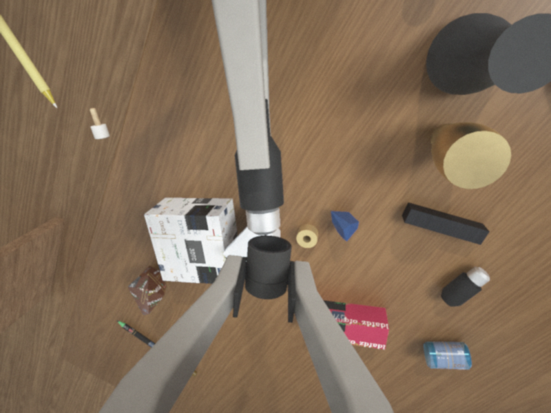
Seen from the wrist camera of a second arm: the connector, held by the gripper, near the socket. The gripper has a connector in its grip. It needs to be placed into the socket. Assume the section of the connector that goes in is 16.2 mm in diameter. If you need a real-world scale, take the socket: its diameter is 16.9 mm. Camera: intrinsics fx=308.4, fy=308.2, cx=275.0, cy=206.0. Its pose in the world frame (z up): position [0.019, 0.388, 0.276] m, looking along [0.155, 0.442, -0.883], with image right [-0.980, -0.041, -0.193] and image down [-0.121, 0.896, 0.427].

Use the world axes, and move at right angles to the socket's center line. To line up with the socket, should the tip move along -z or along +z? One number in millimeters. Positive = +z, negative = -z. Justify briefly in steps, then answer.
Move right ≈ 3.2 mm, along [-0.98, 0.05, -0.17]
Move to the far side ≈ -11.1 mm, along [0.18, 0.16, -0.97]
z: 3.2 × -0.17 + -11.1 × -0.97 = 10.2 mm
Final answer: 10.2

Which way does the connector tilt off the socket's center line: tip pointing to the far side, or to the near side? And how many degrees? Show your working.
If it were straight, the connector would be seen about 68° from end-on
It's seen about 68° from end-on
Its back end leans 68 - 68 = 0°
Final answer: 0°

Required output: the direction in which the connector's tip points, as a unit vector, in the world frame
[-0.14, 0.98, 0.13]

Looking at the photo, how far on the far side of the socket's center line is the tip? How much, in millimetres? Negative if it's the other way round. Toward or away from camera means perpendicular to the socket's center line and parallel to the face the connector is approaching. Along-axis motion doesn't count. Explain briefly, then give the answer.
Tip at (264, 230), socket at (269, 243)
Gap along the axis ≈ 1.8 mm
Pushed straight in, it lands at (264, 234)
Its miss has a component of 9.1 px to the far side
Scale that way ≈ 0.82 px/mm
Offset = 9.1 / 0.82 = 11.1 mm
Final answer: 11.1
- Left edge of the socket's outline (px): (251, 242)
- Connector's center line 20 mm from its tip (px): (261, 192)
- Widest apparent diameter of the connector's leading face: 23 px
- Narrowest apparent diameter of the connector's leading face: 8 px
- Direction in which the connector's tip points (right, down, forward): [0.07, 0.95, 0.30]
